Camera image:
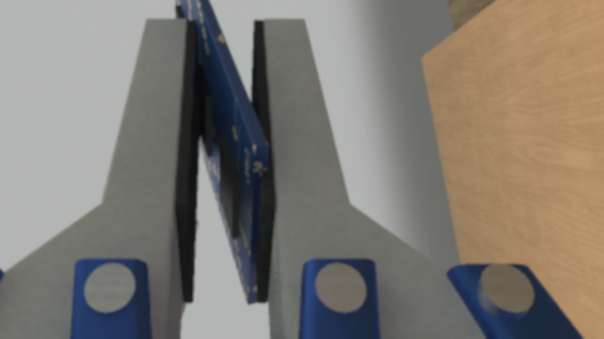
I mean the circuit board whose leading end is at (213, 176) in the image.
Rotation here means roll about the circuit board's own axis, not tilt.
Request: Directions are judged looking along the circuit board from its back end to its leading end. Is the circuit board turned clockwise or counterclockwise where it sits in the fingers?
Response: Counterclockwise

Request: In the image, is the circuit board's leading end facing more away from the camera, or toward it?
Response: Away

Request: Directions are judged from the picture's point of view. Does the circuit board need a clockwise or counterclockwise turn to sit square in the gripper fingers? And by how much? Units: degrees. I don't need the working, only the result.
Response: Clockwise, 15°
